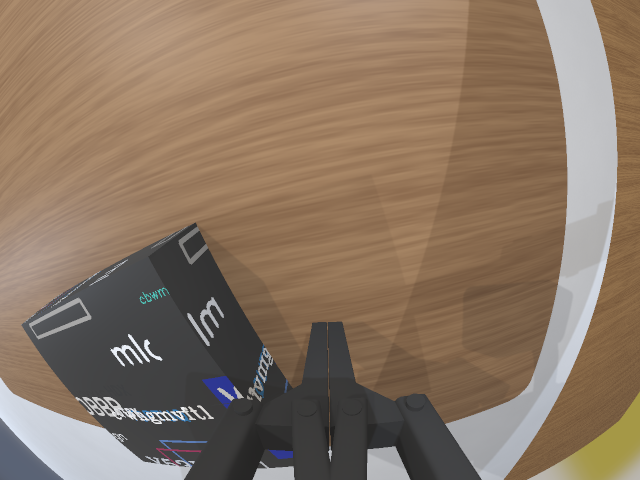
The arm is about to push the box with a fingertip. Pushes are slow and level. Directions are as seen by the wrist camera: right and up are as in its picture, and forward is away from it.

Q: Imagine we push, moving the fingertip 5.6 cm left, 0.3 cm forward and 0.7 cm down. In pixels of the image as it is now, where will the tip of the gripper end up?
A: [186, 342]

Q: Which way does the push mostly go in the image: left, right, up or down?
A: left

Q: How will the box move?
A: It slides, and turns counterclockwise by about 10° (seen from above).

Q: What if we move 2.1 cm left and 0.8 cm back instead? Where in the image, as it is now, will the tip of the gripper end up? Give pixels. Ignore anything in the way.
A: [263, 343]

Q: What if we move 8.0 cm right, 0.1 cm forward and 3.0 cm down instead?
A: [503, 383]
